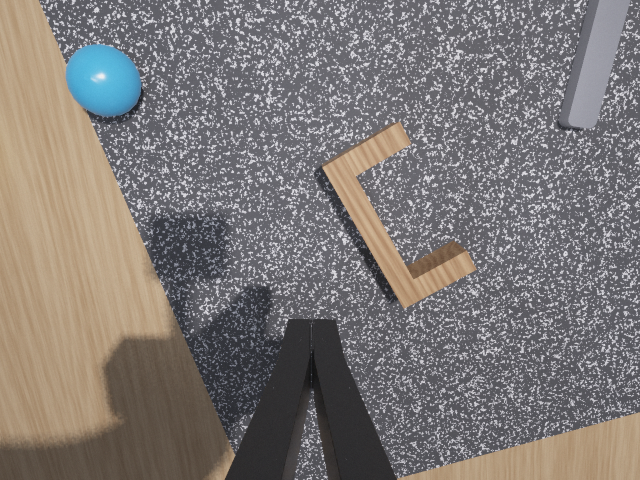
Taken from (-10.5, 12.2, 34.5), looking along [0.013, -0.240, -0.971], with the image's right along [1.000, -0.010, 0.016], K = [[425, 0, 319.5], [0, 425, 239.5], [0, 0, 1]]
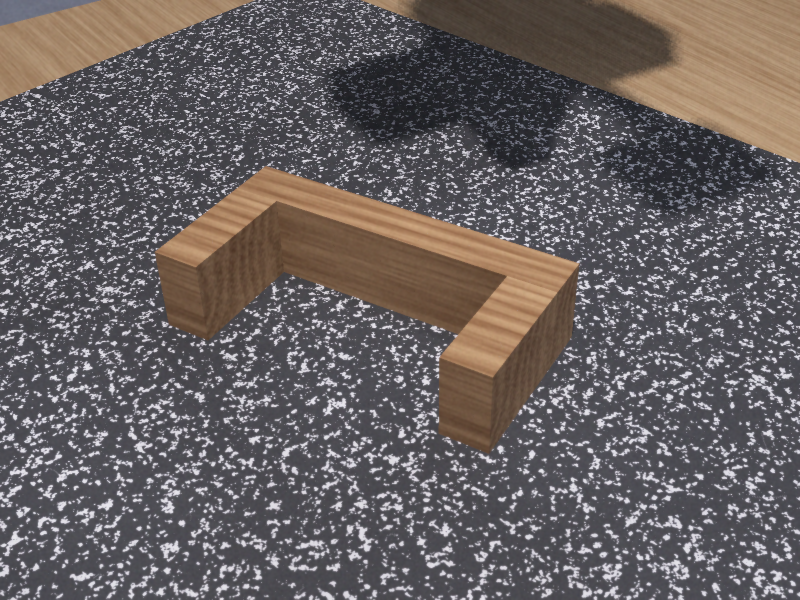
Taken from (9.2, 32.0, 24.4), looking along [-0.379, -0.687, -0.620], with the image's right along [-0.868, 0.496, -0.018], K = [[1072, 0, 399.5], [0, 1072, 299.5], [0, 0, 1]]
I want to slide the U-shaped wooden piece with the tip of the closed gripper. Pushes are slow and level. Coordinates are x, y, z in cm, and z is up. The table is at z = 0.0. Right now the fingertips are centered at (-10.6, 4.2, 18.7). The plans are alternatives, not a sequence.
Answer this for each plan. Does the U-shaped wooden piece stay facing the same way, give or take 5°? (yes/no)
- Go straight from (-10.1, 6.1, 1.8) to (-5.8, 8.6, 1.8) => no
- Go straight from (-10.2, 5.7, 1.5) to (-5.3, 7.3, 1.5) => no
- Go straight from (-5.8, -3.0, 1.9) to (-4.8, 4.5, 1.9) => no
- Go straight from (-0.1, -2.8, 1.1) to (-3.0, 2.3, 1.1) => yes
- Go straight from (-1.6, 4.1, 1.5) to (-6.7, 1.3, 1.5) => no
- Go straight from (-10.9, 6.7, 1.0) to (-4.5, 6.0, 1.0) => no
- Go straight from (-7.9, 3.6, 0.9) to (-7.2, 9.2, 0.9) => no
